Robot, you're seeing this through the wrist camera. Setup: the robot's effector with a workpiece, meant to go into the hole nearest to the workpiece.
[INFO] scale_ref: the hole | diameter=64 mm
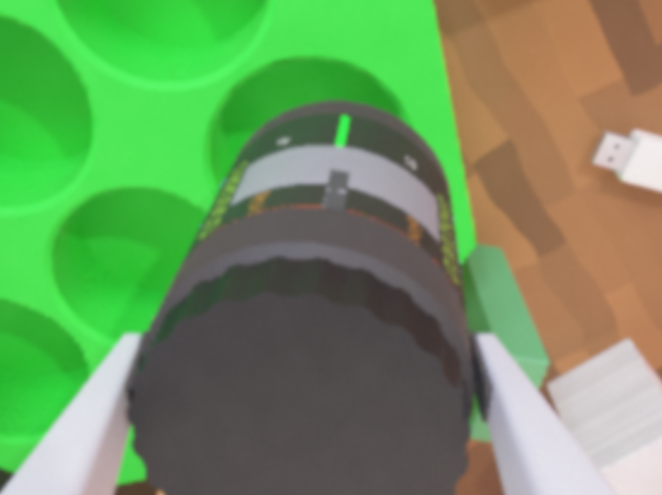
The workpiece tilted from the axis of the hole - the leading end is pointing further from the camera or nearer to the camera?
Further
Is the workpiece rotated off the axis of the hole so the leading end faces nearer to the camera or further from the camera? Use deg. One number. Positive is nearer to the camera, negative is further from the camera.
-2.0
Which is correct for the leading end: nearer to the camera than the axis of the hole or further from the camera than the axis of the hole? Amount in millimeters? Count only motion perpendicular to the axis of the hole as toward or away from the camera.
Nearer, 1.0 mm
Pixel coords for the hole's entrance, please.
(309, 160)
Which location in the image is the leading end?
(337, 207)
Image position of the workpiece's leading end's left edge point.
(234, 206)
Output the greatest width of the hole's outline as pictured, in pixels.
201 px
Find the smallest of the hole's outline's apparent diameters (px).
185 px
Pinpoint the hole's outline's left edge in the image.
(209, 164)
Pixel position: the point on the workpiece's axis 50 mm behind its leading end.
(321, 300)
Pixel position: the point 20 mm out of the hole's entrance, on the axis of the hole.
(310, 187)
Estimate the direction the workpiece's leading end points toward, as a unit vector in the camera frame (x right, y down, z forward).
[0.11, -0.45, 0.89]
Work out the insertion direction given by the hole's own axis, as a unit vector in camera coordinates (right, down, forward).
[0.00, -0.48, 0.88]
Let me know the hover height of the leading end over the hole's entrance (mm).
35.9 mm
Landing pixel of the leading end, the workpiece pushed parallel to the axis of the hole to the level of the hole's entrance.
(334, 156)
